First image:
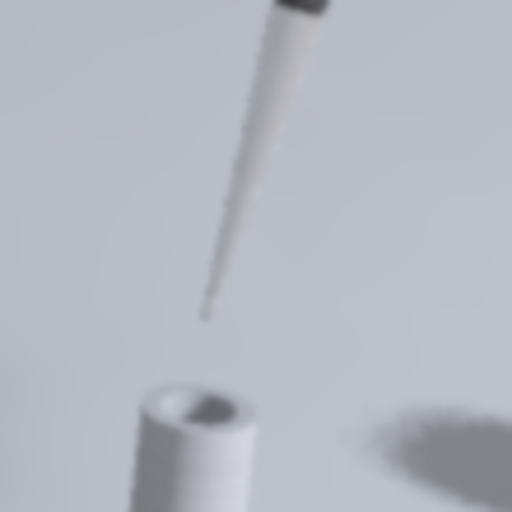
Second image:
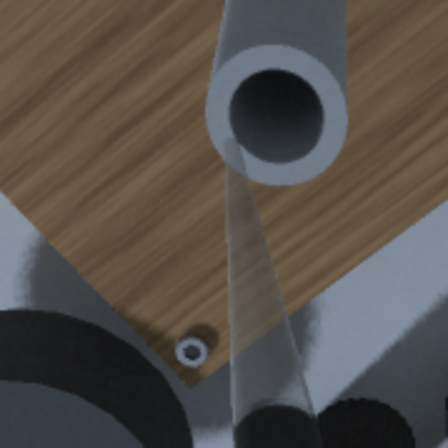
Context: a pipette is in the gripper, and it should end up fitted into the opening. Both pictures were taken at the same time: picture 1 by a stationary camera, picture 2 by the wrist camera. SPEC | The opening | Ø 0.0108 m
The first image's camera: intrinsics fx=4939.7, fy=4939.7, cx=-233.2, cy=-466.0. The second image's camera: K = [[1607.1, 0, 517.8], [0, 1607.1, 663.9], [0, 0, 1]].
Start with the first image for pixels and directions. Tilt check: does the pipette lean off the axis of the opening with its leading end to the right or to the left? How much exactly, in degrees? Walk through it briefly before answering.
Leading end at [205, 317]
30 mm back along its center line: [268, 108]
If it were straight, that would be at [228, 111]
The difference has a component of 39.0 px to the right
At about 7.43 px/mm, that's 39.0 / 7.43 = 5.2 mm
Its back end leans asin(5.2 / 30) = 10° that way, so its leading end points to the left
So: Left, 10 deg

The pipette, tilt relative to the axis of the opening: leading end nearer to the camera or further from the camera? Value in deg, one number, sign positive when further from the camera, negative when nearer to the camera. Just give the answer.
-12

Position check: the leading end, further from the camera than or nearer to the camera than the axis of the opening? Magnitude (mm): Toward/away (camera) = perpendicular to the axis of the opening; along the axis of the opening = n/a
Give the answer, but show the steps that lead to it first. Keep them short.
The first image: leading end at [205, 317], opening at [199, 408]
The second image: leading end at [231, 143], opening at [276, 117]
Let g be the gap along the axis, d the offset away from the first image's camera, and s the offset to the right in the first image
s ≈ -0.5 mm
In the first image it looks 12.2 mm out along the axis: 0.91 g + 0.41 d = 12.2
In the second image it looks -4.5 mm across the axis (right is positive): 0.97 d - 0.26 s = -4.5
Solving: g = 15.6 mm, d = -4.8 mm
So: Nearer, 4.8 mm
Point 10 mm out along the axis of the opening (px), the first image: [206, 341]
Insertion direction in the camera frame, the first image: [-0.08, 0.96, 0.25]
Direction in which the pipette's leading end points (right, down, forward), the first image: [-0.28, 0.96, 0.06]
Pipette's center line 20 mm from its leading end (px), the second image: [249, 260]
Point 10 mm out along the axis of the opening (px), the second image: [274, 147]
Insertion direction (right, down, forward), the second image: [-0.09, -0.60, 0.79]
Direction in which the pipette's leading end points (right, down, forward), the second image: [-0.20, -0.77, 0.61]
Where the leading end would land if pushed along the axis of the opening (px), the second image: [238, 96]
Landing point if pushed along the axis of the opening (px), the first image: [193, 421]

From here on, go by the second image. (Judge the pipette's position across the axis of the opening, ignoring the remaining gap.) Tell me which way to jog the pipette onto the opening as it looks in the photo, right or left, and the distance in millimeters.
Right, 4.5 millimeters

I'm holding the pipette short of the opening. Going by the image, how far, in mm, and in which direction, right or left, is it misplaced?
4.5 mm, left

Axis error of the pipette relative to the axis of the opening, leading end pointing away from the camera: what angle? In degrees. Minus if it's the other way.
-13

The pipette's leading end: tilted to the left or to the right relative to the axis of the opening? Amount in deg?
Left, 9 deg
